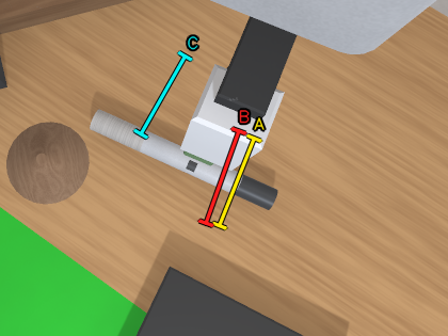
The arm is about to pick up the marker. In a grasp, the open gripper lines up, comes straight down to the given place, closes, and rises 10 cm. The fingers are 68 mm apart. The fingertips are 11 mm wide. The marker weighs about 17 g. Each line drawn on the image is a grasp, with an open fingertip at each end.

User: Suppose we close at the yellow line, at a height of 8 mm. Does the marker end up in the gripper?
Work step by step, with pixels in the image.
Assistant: Open fingertips: (219, 225) and (254, 138)
Way in: clear.
The fingers overlap it by 8 mm from their tips.
Width at the pads: 15 mm
Once gripped, the pads press on it about 5° from head-on.
Weight: about 17 g
Center of mass: (181, 158), 42 mm horizontally from the middle of where it's gripped
The pads can hold that.
Answer: Yes
